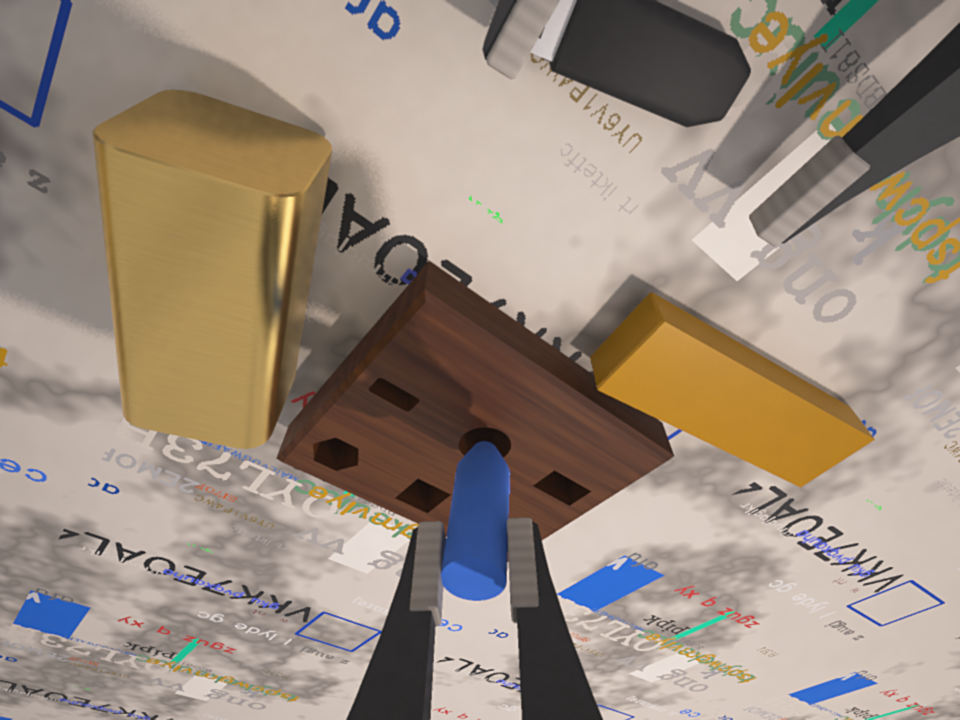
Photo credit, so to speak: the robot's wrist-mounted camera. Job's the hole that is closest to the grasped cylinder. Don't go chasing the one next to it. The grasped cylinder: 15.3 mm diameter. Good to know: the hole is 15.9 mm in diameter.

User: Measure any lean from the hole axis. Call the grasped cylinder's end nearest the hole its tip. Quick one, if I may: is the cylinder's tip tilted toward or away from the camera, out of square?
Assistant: Away
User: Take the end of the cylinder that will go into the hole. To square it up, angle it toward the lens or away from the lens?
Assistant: Toward the lens
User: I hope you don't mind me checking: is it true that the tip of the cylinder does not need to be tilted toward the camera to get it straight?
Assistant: No
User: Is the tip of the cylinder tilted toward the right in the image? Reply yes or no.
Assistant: yes
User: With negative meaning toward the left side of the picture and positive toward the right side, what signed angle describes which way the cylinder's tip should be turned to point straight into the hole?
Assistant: -4°
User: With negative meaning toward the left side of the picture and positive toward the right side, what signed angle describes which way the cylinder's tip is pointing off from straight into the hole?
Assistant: +4°
